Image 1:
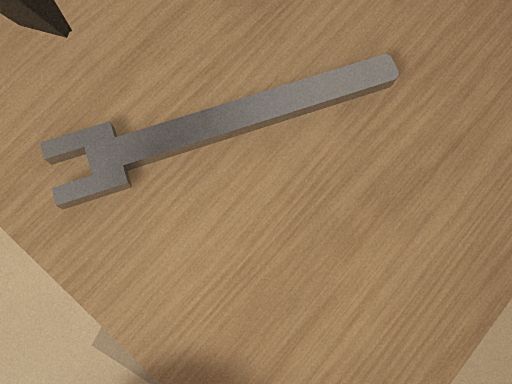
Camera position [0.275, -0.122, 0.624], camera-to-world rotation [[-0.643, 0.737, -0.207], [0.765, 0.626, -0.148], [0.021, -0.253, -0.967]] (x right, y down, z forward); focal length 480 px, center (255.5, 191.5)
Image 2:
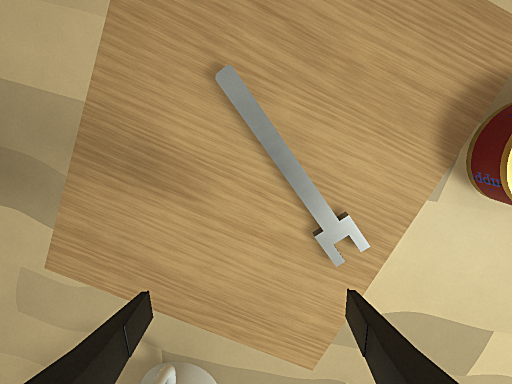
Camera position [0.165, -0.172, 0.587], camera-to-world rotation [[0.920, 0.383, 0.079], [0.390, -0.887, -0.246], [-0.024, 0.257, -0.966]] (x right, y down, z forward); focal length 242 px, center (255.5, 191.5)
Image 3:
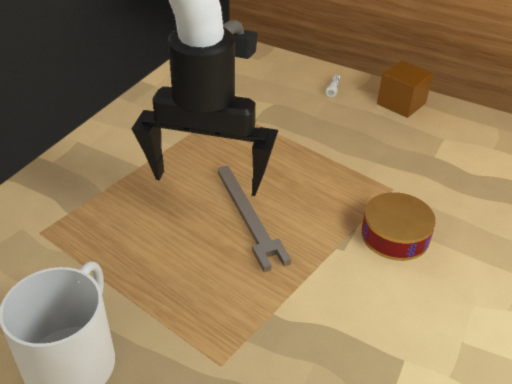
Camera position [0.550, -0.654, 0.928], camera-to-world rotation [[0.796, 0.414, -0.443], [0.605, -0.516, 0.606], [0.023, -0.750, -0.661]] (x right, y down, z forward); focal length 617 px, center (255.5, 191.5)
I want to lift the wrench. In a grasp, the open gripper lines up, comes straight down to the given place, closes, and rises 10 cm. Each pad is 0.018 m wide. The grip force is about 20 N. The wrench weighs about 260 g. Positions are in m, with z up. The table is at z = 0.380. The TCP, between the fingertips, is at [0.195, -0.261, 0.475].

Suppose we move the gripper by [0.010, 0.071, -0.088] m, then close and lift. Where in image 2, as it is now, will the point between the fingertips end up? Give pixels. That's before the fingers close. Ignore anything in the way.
[297, 167]

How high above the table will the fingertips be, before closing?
0.006 m

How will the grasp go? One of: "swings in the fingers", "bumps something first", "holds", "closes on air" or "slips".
holds

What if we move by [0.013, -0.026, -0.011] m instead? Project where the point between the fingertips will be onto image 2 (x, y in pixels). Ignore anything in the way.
[252, 329]

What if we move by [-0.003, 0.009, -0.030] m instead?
[250, 258]
